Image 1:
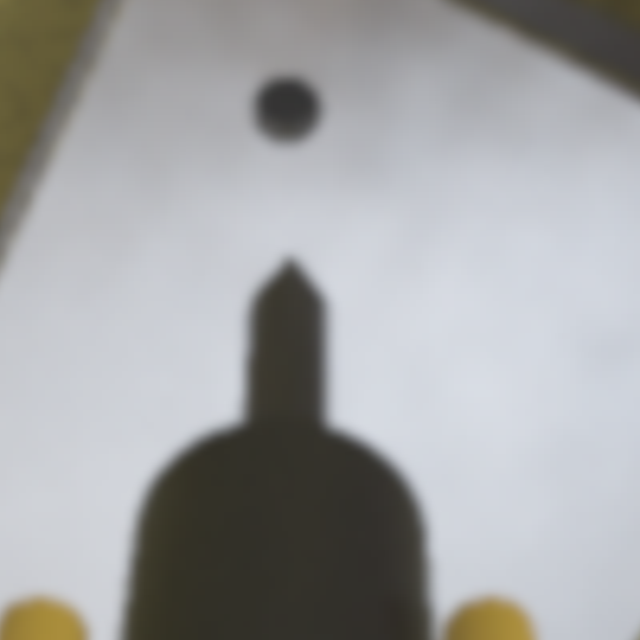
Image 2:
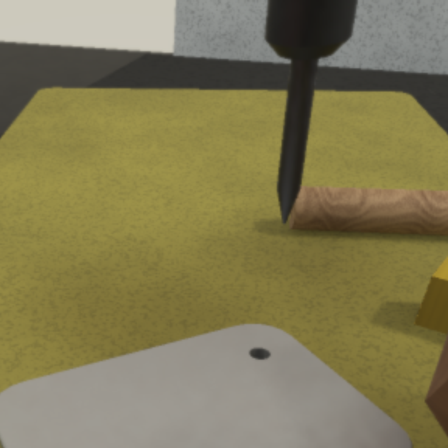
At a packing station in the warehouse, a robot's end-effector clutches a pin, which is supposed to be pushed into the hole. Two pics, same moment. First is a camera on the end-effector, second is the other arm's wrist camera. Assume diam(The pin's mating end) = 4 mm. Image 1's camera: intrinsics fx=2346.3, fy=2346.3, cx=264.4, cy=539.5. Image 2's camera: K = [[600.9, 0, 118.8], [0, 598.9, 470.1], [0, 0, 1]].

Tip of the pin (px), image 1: (290, 260)
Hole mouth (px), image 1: (287, 110)
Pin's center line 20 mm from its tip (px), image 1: (283, 455)
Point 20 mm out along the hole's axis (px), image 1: (290, 223)
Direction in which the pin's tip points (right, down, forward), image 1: [0.02, -0.53, 0.85]
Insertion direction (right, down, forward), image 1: [0.00, -0.47, 0.88]
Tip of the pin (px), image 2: (284, 223)
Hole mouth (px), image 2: (259, 353)
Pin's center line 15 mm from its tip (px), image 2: (295, 131)
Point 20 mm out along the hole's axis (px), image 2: (276, 262)
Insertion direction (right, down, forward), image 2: [0.01, 0.71, 0.70]
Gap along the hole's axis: 27 mm
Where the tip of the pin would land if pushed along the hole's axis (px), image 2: (260, 352)
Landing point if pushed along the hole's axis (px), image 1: (286, 101)
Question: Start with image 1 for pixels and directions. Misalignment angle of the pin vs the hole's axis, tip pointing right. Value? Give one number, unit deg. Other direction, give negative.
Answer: +2
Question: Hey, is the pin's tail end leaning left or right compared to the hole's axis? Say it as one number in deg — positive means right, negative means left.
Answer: -2
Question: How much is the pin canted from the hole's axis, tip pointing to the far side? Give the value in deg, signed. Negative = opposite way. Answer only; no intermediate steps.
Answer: -4
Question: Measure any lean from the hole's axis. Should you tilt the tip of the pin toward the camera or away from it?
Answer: away
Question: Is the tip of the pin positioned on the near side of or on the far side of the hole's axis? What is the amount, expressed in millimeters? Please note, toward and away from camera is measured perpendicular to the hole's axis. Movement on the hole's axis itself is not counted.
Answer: 1 mm to the near side
